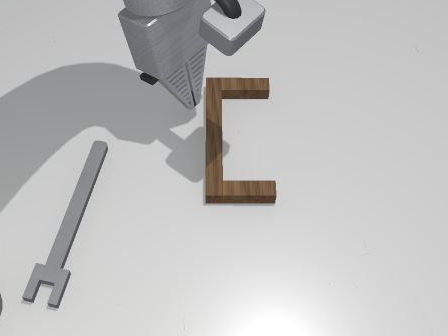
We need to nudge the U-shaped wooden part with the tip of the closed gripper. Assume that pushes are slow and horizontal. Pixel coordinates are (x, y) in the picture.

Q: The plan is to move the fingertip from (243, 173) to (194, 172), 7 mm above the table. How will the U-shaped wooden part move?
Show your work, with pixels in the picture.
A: In the picture, it goes mostly left.
The center of mass is at (227, 137).
The push's line passes below the center of mass.
Pushing left, below the center of mass, turns it clockwise.
Answer: It slides, and turns clockwise by about 20° (seen from above).
